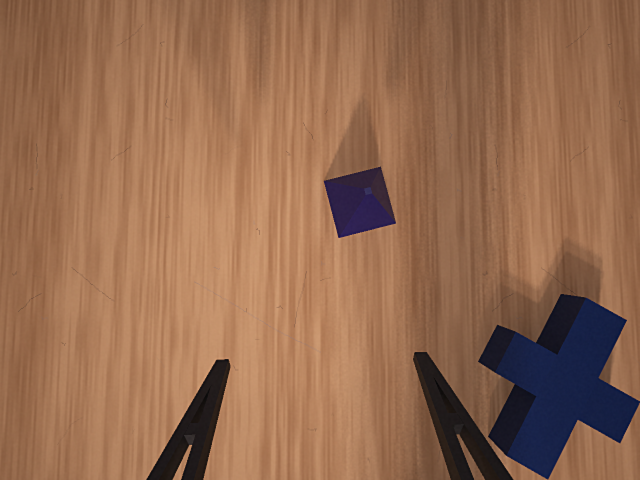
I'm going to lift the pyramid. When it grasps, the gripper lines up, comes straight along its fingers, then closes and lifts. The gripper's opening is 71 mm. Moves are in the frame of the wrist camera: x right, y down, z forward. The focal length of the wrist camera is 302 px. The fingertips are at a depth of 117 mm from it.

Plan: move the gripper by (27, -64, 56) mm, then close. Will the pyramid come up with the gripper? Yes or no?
No

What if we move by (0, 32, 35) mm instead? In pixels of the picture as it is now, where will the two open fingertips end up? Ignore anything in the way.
(250, 398) and (392, 393)
